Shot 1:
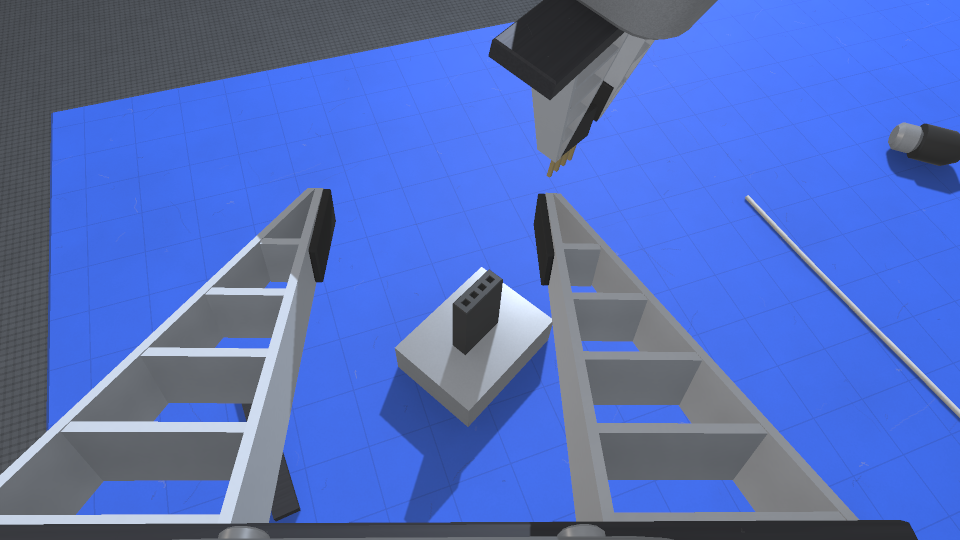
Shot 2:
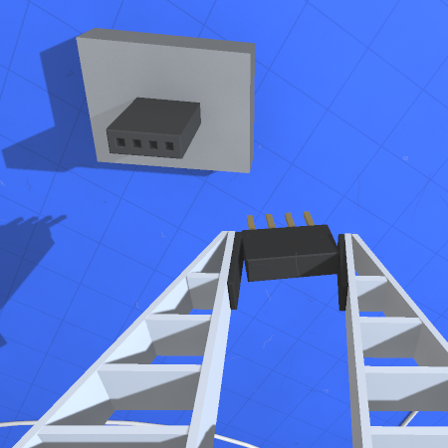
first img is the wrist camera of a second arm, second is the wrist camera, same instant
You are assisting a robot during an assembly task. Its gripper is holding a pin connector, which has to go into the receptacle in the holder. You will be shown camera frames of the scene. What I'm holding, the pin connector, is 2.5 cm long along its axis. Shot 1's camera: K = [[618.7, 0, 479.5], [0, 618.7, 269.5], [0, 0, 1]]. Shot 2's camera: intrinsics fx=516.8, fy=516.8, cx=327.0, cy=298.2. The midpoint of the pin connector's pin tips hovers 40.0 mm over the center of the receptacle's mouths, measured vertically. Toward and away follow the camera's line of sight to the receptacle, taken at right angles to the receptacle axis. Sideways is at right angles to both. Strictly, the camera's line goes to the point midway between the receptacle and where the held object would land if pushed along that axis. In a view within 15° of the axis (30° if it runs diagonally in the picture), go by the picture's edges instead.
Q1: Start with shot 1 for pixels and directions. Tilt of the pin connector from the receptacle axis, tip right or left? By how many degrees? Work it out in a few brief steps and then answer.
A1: Tip at (559, 167)
10 mm back along its center line: (565, 146)
If it were straight, that would be at (563, 149)
The difference has a component of 2.7 px right
At about 2.65 px/mm, that's 2.7 / 2.65 = 1.0 mm
Its tail end leans asin(1.0 / 10) = 6° that way, so its tip points left
Answer: Left, 6°

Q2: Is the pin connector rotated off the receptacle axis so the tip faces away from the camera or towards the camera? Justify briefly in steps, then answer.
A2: Tip at (559, 167)
10 mm back along its center line: (565, 146)
If it were straight, that would be at (563, 149)
The difference has a component of 3.0 px away from the camera
At about 1.88 px/mm, that's 3.0 / 1.88 = 1.6 mm
Its tail end leans asin(1.6 / 10) = 9° that way, so its tip points towards the camera
Answer: Towards

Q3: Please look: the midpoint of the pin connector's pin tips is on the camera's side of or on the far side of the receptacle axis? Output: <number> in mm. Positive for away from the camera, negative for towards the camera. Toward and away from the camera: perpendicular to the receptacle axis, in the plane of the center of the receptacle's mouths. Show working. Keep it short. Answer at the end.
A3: Shot 1: tip at (559, 167), receptacle at (478, 290)
Shot 2: tip at (278, 216), receptacle at (144, 144)
Let g be the gap along the axis, d the offset away from shot 1's camera, and s the offset to the right in shot 1
s ≈ 25.6 mm
In shot 1 it looks 50.1 mm out along the axis: 0.53 g + 0.84 d - 0.08 s = 50.1
In shot 2 it looks -6.4 mm out along the axis: 0.43 g - 0.85 d + 0.3 s = -6.4
Solving: g = 40.0 mm, d = 36.8 mm
Answer: +36.8

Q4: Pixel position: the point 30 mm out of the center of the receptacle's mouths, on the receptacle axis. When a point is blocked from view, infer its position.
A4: (480, 248)

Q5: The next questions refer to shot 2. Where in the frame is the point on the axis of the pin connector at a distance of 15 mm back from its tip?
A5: (287, 244)

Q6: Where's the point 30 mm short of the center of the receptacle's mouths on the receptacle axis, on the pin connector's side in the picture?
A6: (116, 182)

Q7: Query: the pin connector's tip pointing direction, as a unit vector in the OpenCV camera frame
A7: [-0.22, -0.59, 0.78]

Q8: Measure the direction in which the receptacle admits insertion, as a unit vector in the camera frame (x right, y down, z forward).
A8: [-0.03, -0.59, 0.81]

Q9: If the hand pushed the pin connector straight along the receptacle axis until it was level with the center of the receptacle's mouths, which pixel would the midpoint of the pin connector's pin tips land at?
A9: (283, 160)

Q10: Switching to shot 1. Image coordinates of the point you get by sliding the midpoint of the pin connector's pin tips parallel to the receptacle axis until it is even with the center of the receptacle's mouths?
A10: (546, 229)
